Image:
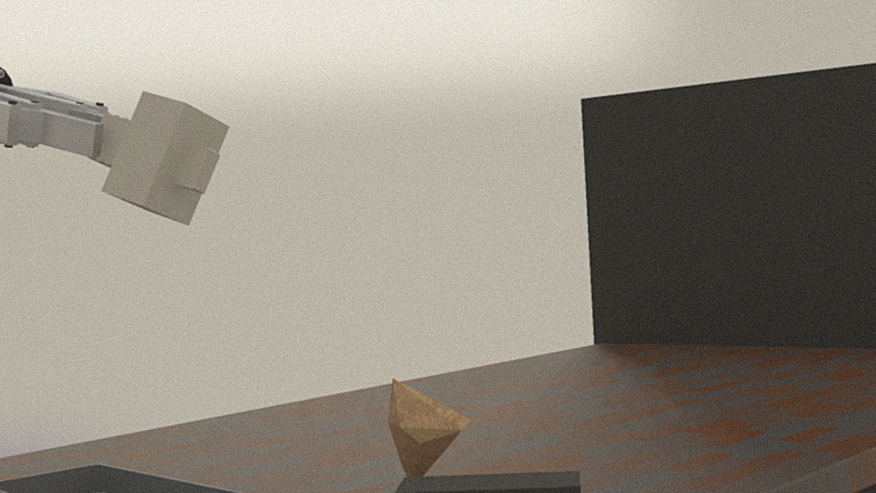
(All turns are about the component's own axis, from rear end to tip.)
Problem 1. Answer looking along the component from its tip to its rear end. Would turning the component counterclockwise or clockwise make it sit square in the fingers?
counterclockwise
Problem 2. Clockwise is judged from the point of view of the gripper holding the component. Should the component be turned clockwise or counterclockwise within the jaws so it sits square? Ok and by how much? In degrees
20° clockwise
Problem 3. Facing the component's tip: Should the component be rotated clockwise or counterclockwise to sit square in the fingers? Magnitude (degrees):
20° counterclockwise
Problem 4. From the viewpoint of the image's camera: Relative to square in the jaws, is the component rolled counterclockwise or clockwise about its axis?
clockwise
